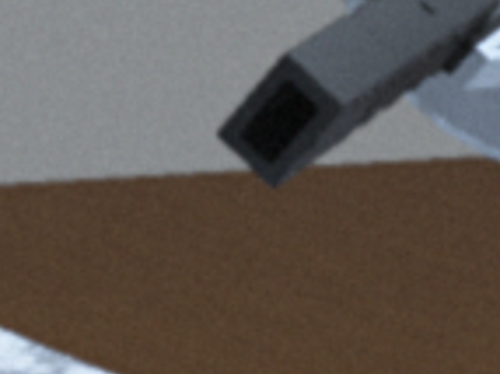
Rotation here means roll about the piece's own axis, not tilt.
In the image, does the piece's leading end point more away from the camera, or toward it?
toward
